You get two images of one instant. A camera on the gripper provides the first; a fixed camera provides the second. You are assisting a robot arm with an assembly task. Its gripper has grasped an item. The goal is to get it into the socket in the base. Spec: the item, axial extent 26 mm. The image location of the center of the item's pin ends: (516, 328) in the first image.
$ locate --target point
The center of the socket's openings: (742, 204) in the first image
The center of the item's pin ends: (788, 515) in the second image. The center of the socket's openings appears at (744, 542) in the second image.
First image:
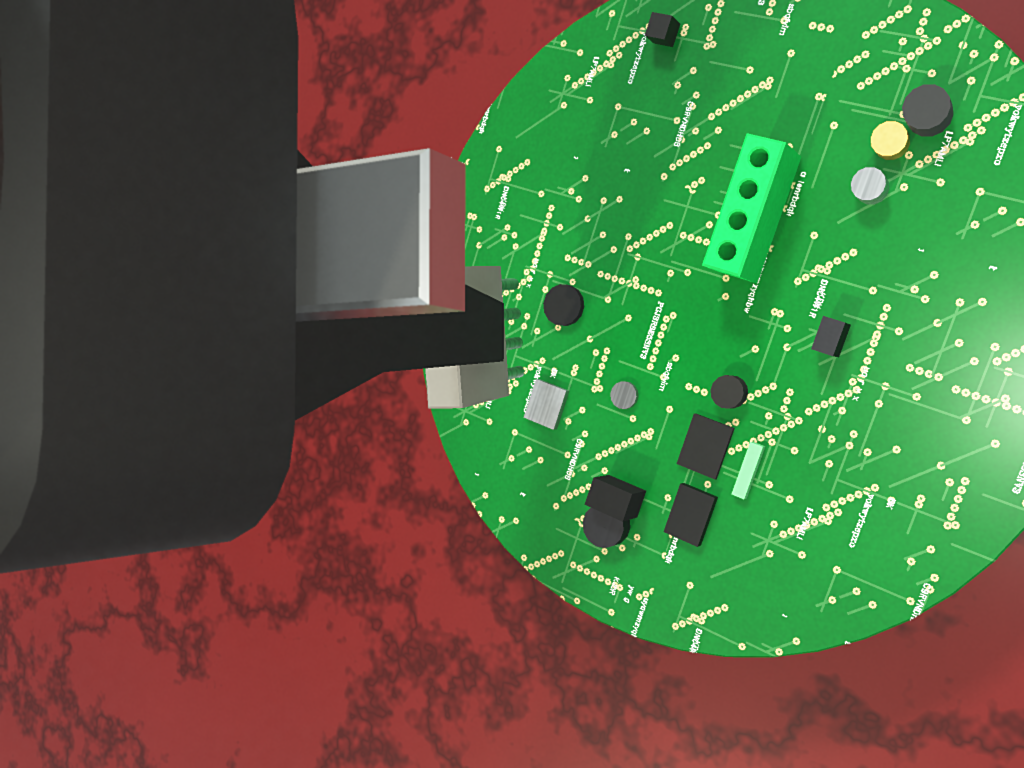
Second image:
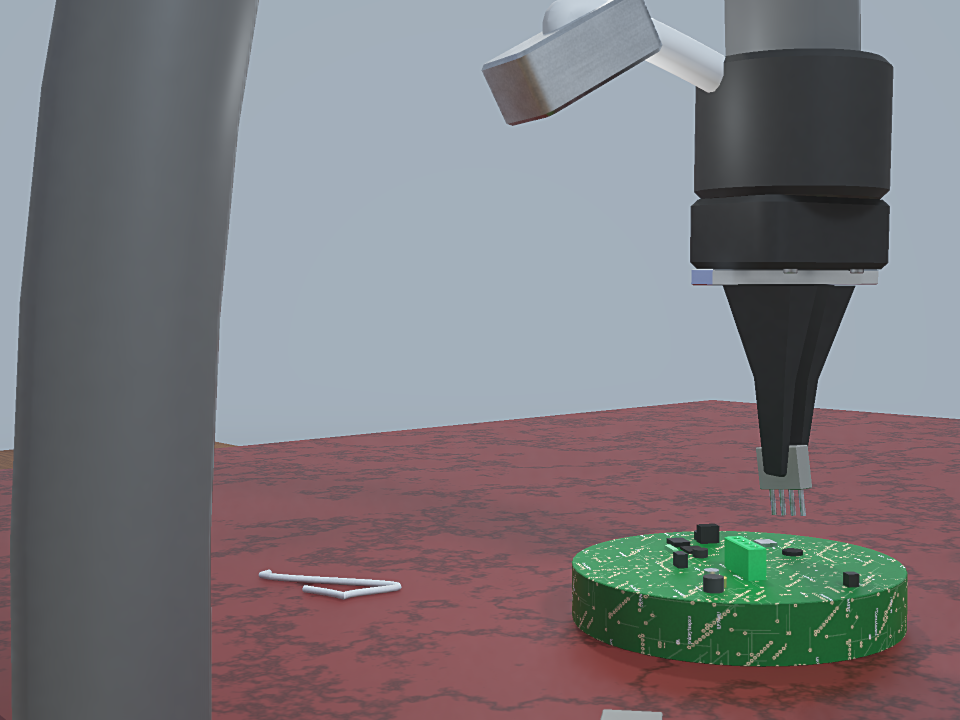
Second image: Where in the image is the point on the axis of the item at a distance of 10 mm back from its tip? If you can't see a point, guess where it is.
(785, 489)

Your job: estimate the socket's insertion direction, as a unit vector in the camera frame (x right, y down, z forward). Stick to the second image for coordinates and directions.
[0.01, 1.00, 0.06]

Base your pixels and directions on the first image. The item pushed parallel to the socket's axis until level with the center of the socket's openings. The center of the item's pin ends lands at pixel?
(524, 328)

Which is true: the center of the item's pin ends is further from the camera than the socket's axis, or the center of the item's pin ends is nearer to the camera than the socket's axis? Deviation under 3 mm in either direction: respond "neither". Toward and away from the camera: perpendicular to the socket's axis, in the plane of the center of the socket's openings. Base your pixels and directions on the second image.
Further

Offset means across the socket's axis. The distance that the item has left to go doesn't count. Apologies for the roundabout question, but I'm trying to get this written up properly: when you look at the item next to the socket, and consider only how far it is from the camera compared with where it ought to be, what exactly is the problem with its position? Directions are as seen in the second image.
It's too far from the camera

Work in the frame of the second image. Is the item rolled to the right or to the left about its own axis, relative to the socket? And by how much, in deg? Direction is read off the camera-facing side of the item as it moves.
20 deg right

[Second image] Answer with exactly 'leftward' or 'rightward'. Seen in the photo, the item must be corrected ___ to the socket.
leftward

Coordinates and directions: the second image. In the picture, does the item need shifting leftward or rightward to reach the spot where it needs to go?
It needs shifting leftward.

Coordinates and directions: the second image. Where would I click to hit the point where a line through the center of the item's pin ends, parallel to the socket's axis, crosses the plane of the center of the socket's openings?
(788, 522)

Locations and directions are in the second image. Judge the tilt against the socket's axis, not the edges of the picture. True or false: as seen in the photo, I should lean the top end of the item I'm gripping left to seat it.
False

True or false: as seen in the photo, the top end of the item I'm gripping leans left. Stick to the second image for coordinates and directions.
True

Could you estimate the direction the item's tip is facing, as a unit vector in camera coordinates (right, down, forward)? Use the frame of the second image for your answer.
[0.10, 0.99, -0.04]

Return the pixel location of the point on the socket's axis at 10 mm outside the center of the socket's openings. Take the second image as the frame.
(744, 514)

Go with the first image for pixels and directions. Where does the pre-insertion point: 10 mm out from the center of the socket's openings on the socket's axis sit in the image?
(724, 193)

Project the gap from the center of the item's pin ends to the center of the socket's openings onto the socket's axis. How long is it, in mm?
2.7 mm

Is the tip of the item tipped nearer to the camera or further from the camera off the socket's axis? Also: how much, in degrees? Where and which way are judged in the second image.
4 deg nearer

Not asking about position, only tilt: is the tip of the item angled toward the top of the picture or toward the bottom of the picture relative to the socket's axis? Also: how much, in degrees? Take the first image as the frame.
6 deg up

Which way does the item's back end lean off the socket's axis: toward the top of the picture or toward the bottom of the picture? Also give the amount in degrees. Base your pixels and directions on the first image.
6 deg down
